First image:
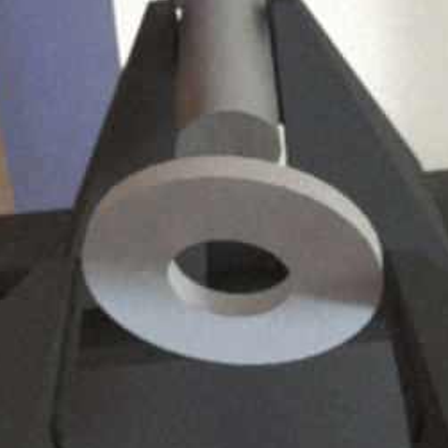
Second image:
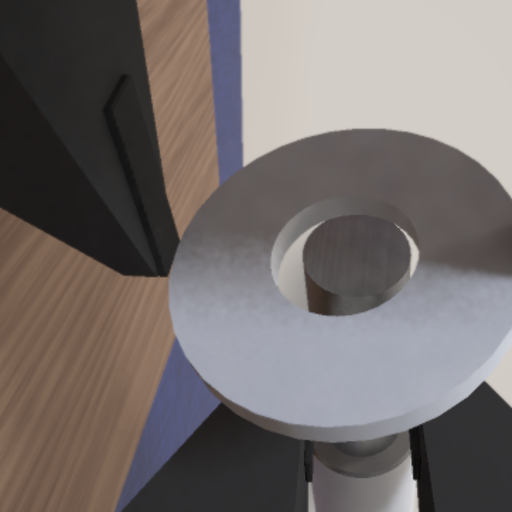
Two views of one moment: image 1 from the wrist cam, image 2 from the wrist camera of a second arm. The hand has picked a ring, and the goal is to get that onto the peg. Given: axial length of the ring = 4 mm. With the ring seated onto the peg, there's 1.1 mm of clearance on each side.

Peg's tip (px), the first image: (228, 151)
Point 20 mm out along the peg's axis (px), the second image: (353, 154)
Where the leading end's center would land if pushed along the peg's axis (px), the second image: (351, 319)

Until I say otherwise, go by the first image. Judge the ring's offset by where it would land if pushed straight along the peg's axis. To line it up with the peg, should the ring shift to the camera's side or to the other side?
the camera's side

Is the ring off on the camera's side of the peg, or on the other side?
the other side

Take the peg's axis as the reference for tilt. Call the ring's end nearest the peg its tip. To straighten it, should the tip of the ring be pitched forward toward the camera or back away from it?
The tip should be pitched back away from the camera.

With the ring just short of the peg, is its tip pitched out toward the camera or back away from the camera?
Out toward the camera
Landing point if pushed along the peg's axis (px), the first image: (230, 205)
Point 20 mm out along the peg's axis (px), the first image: (232, 252)
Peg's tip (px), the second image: (356, 252)
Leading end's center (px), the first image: (232, 257)
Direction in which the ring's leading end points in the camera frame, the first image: [0.10, -0.62, 0.78]

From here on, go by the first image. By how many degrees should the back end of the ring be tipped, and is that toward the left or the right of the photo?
7°, toward the right.

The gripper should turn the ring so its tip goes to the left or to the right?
So the tip goes to the left.
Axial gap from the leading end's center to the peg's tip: 10.7 mm
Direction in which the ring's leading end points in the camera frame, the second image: [0.15, 0.69, 0.71]
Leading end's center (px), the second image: (349, 270)

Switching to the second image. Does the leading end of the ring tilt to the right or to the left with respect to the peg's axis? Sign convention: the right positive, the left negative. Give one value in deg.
7

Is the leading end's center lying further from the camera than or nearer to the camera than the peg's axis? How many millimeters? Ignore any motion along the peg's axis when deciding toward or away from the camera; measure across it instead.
Nearer, 11.8 mm

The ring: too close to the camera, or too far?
Too close
